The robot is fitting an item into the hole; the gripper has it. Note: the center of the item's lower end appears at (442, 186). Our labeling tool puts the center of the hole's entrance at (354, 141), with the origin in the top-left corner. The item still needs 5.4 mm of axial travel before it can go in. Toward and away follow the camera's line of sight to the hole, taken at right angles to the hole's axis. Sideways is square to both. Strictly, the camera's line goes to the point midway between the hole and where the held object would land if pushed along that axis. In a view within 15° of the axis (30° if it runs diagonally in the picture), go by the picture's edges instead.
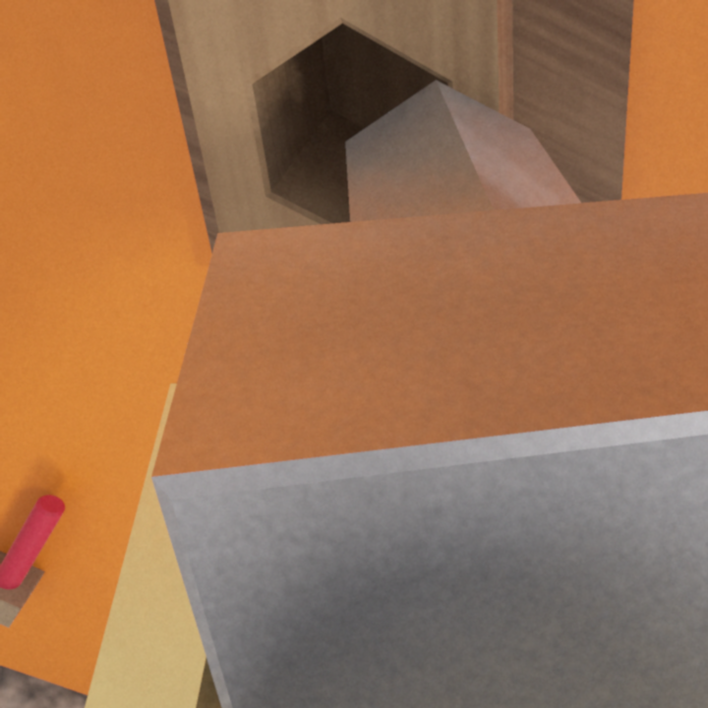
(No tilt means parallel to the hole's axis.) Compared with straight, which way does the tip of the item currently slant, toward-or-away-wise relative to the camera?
Away from the camera
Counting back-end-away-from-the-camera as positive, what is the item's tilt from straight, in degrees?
-7 degrees
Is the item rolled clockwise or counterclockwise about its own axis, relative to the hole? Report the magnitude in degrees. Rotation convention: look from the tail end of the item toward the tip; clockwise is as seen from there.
0 degrees
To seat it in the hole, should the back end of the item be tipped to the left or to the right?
left
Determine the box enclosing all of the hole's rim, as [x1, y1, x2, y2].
[253, 31, 452, 237]
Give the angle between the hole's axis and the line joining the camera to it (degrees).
22 degrees
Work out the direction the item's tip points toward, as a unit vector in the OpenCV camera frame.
[-0.17, -0.53, 0.83]
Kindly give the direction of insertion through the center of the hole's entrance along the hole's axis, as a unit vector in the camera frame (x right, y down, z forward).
[0.05, -0.56, 0.83]
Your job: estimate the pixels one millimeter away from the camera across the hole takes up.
4.8
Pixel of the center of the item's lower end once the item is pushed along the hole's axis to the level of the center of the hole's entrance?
(445, 176)
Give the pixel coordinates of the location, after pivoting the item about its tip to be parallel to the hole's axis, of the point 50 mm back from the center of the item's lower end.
(404, 314)
